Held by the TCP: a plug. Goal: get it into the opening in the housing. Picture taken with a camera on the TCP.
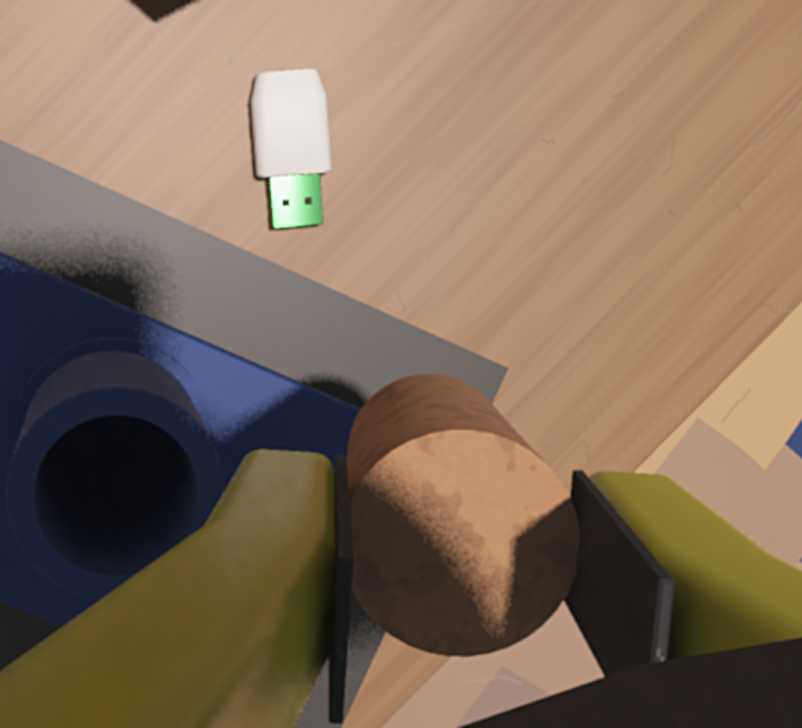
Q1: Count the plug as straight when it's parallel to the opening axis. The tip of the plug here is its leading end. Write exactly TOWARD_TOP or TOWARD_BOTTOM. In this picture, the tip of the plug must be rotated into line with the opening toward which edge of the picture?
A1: TOWARD_BOTTOM
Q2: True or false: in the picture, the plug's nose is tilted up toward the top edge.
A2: True
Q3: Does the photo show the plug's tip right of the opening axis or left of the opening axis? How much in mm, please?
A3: Right, 41.1 mm
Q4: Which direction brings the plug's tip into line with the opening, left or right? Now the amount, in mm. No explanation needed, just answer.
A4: Left, 41.1 mm
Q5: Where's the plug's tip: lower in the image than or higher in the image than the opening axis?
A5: Higher
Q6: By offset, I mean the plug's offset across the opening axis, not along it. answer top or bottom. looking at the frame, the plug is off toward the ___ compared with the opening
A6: top
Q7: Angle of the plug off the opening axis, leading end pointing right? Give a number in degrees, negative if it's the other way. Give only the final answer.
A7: 10
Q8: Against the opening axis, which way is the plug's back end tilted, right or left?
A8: Left
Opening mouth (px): (116, 495)
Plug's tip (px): (427, 452)
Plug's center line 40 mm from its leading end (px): (458, 541)
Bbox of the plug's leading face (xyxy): [348, 373, 508, 528]
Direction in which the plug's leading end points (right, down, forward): [0.08, -0.16, 0.98]
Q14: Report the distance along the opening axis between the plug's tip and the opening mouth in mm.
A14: Can't tell exactly when looking along the axis: roughly 4 to 23 mm. A side view would help.
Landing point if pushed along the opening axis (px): (411, 439)
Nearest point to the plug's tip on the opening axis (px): (117, 511)
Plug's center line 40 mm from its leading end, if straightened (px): (530, 528)
